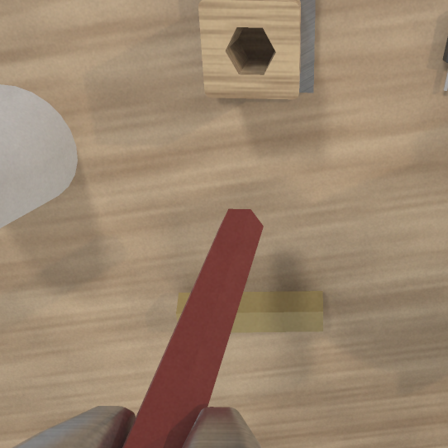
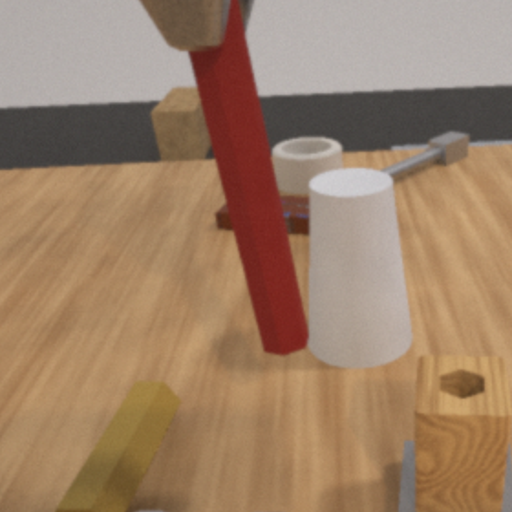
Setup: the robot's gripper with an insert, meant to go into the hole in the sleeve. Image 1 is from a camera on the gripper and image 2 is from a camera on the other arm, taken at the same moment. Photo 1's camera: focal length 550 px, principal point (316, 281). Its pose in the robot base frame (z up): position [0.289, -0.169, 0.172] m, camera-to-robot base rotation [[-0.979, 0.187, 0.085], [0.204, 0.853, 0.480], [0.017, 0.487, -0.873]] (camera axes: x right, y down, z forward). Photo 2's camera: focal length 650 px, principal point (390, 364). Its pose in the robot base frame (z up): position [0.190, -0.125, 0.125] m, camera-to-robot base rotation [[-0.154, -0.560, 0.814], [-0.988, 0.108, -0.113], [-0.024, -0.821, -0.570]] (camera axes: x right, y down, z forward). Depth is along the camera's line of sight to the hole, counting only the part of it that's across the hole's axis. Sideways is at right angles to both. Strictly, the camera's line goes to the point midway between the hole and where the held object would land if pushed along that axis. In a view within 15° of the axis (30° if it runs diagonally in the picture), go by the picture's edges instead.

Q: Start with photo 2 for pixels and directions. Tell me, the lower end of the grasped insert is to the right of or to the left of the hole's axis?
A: Left
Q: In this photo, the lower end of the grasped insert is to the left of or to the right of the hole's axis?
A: Left
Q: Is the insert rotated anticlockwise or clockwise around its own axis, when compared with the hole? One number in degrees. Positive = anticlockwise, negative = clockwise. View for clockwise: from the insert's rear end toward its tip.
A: +2.9
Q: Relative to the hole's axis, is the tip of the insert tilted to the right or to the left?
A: Right
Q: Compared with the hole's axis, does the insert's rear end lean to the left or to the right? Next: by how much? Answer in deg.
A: 5.7° left
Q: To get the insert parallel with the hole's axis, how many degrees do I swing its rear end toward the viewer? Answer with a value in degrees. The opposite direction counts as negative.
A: +5.9
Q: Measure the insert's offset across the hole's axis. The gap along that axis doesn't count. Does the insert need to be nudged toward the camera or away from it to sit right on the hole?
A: Toward it
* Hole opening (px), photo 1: (250, 51)
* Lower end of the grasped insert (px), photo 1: (241, 225)
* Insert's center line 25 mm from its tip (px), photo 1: (220, 283)
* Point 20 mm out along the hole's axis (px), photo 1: (241, 64)
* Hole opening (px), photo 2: (462, 383)
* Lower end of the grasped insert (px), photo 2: (287, 345)
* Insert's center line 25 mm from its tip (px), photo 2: (262, 238)
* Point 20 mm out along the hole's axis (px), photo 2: (465, 305)
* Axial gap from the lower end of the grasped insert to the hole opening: 7.5 mm
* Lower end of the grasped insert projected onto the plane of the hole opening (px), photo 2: (290, 371)
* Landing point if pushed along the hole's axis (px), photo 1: (244, 214)
